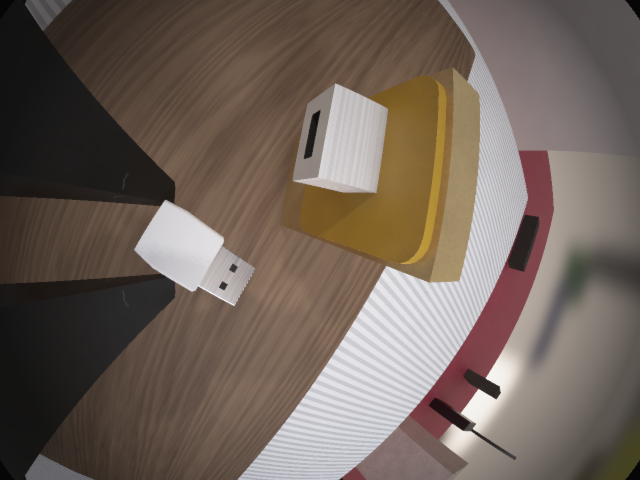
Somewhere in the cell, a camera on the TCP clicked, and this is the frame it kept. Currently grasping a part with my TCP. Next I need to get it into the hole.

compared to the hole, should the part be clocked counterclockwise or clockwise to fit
clockwise

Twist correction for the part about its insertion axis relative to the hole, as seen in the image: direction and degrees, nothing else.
clockwise 10°

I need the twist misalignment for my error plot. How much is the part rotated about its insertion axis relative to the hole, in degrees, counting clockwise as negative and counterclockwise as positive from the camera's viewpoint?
10°

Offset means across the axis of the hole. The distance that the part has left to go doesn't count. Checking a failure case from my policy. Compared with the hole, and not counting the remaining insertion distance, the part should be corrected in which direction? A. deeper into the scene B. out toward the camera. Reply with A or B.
B

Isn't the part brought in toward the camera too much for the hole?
No

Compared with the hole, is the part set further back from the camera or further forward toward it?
Further back

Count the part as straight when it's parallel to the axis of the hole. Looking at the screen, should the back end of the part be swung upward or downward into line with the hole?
downward

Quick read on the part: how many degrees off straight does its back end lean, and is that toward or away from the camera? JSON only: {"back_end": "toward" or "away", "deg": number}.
{"back_end": "toward", "deg": 8}

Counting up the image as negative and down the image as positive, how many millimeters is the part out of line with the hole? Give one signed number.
+41 mm
